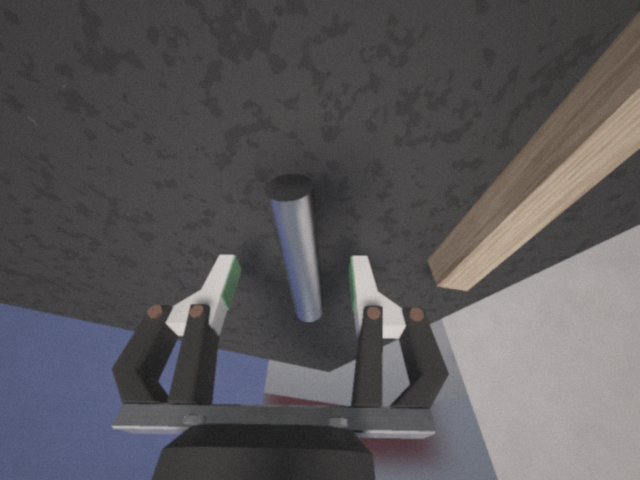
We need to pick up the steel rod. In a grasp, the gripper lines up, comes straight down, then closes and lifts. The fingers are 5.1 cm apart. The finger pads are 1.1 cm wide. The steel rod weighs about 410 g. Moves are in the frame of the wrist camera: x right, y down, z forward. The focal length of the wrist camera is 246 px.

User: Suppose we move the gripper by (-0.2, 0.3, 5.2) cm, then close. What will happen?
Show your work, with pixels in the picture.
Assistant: Open fingertips: (261, 259) and (337, 260)
Their height above the table: 0.8 cm
Way in: clear.
The fingers overlap it by 1.6 cm from their tips.
Width at the pads: 2.3 cm
Once gripped, the pads press on it head-on.
Weight: about 410 g
Center of mass: (301, 263), 0.2 cm horizontally from the middle of where it's gripped
The pads can hold that.
Answer: It's held firmly, and lifts cleanly.
